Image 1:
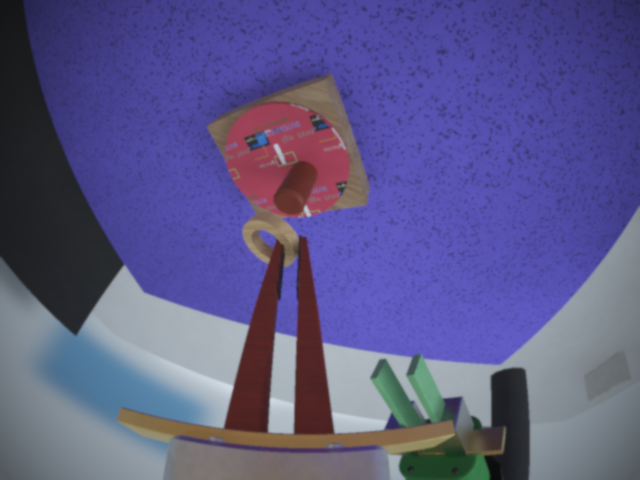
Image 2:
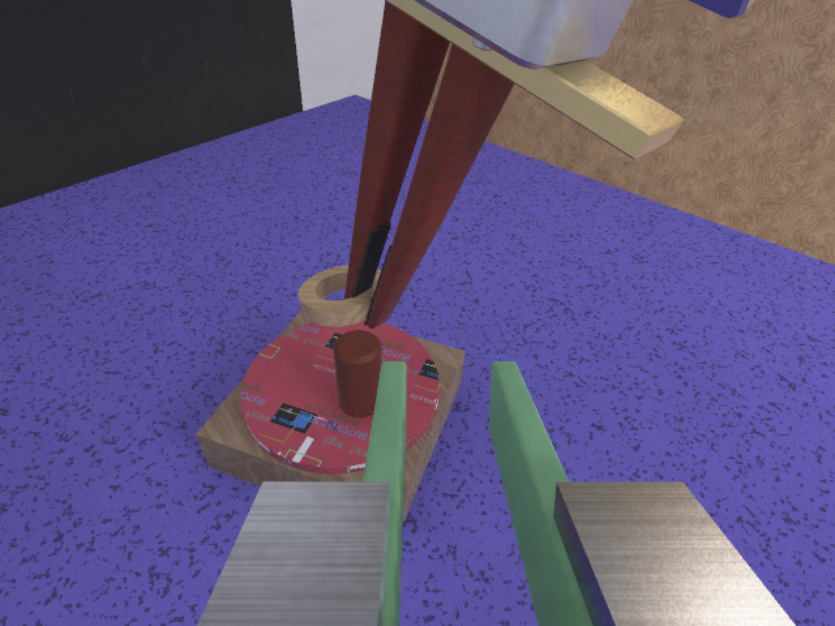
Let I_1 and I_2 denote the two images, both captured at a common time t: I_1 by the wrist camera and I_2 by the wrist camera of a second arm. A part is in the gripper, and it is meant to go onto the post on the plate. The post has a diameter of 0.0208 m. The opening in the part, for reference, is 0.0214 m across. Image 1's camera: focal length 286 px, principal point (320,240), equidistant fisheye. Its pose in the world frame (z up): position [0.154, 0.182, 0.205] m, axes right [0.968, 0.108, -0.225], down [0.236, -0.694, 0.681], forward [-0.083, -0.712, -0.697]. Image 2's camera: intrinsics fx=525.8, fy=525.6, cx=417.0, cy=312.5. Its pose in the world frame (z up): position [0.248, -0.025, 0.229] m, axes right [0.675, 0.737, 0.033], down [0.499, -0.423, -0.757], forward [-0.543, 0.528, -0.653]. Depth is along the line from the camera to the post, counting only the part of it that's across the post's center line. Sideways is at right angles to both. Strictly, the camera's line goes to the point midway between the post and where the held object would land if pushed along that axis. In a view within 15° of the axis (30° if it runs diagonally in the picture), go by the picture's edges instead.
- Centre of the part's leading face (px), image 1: (274,236)
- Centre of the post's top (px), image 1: (287,204)
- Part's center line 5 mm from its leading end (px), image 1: (269,242)
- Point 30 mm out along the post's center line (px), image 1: (271,236)
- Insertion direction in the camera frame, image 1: [0.23, -0.68, 0.70]
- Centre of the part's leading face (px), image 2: (345,302)
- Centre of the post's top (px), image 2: (357,343)
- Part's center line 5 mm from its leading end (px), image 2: (343,291)
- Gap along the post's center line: 25 mm
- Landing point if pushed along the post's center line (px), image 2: (349,348)
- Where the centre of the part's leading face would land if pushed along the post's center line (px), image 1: (287,209)

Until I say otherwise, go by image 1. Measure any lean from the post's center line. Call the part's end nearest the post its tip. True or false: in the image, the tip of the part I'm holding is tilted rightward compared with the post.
True

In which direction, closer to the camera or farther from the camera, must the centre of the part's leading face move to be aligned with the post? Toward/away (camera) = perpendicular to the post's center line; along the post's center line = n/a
Closer

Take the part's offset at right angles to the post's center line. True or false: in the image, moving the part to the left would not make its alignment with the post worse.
True

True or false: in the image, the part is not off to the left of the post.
True

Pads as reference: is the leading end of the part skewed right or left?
Right

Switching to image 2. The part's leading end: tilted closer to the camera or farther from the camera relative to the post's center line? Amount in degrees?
9° closer

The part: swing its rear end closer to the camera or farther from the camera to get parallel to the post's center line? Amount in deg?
9° closer

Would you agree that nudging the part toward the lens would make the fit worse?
Yes
